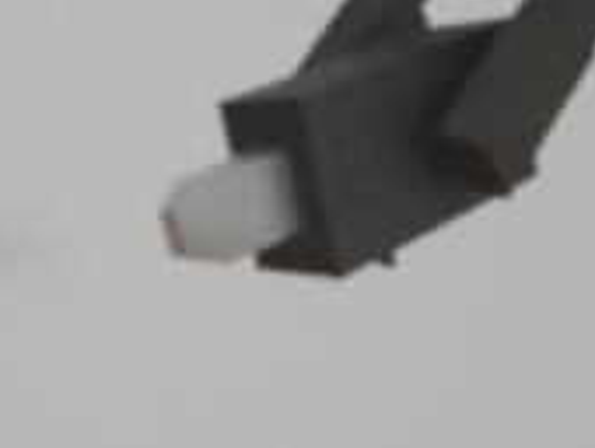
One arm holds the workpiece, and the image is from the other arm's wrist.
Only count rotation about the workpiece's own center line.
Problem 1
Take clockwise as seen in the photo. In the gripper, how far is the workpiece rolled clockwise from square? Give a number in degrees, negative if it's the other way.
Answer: -16.2

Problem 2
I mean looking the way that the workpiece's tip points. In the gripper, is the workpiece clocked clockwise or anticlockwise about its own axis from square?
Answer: Clockwise
